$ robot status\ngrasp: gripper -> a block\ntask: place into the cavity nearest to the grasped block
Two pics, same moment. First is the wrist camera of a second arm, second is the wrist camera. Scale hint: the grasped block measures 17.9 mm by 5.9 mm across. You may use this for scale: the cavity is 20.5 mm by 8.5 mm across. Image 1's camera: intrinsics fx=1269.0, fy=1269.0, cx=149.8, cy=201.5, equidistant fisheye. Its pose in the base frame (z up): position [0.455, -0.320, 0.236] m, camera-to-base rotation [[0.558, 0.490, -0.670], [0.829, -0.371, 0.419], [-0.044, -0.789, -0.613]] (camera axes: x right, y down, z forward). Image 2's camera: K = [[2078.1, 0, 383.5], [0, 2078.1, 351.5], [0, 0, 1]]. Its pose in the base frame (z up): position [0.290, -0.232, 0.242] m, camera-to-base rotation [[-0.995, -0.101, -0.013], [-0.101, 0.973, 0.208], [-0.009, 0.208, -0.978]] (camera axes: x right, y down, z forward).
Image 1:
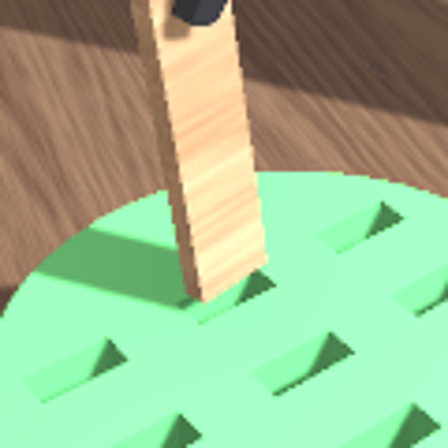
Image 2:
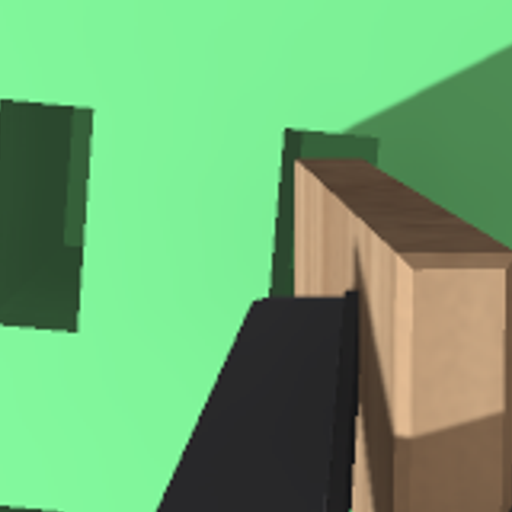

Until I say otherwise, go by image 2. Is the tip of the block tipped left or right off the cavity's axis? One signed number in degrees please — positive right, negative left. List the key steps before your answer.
Tip at [327, 259]
50 mm back along its center line: [383, 337]
If it were straight, that would be at [300, 385]
The difference has a component of 83.2 px right
At about 15.37 px/mm, that's 83.2 / 15.37 = 5.4 mm
Its tail end leans asin(5.4 / 50) = 6° that way, so its tip points left
=> -6
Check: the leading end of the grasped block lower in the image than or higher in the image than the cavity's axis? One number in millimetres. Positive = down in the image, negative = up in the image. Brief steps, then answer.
Tip at [327, 259], cavity at [320, 246]
Gap along the axis ≈ 3.2 mm
Pushed straight in, it lands at [328, 253]
Its miss has a component of 7.4 px down in the image
Scale that way ≈ 10.97 px/mm
Offset = 7.4 / 10.97 = 0.7 mm
=> 0.7
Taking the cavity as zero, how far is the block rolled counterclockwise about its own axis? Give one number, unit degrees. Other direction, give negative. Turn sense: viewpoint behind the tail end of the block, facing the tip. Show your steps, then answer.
Across its tip, its midline runs from [302, 259] to [352, 259]
Matched to the cavity, that would run from [302, 256] to [352, 261]
So it's rolled about 5° counterclockwise
=> 5
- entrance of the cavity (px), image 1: [227, 294]
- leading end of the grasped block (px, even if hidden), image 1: [227, 279]
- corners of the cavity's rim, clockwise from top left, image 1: [175, 303], [253, 264], [277, 285], [199, 325]
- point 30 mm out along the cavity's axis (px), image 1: [226, 180]
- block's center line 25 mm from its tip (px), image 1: [211, 183]
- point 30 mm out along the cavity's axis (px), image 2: [305, 308]
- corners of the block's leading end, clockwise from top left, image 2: [302, 166], [353, 166], [352, 350], [302, 351]
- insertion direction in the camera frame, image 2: [0.01, -0.21, 0.98]
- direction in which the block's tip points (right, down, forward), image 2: [-0.10, -0.15, 0.98]
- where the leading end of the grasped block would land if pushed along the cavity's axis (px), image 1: [227, 291]
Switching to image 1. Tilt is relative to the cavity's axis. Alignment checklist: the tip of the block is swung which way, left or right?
right
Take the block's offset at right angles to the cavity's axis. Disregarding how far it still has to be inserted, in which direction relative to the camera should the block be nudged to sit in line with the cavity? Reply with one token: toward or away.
toward
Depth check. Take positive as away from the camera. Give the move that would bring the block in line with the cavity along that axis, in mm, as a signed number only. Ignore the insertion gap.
-1.0
